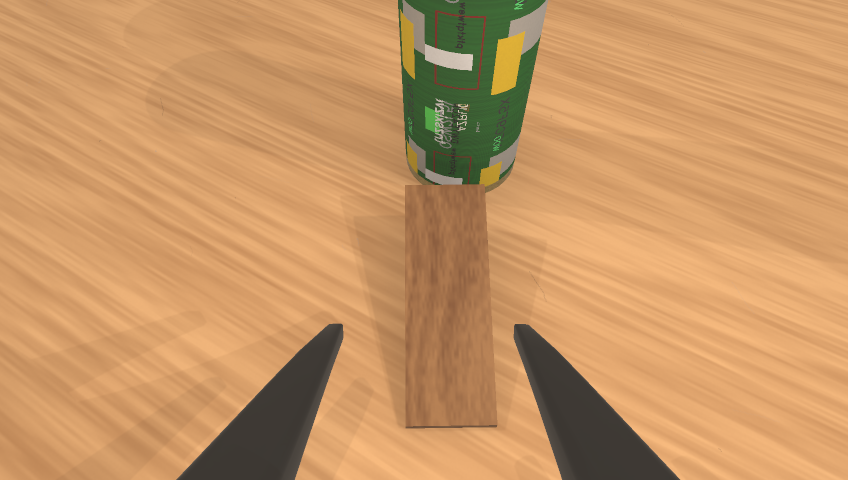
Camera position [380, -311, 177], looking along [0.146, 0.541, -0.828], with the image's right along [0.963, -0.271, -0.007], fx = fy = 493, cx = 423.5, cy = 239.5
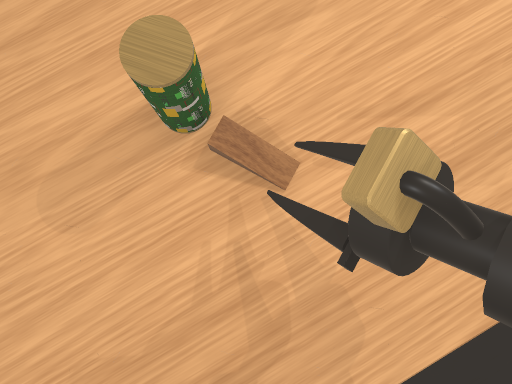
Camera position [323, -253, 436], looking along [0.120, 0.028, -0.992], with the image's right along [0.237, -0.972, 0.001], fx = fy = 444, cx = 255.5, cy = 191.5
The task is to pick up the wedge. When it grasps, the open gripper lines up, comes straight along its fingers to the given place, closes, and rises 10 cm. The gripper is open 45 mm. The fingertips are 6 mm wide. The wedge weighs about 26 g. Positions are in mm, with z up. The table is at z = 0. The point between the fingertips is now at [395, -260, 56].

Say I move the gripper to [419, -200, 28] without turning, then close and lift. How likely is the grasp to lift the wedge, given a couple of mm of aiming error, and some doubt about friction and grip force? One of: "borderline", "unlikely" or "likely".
borderline
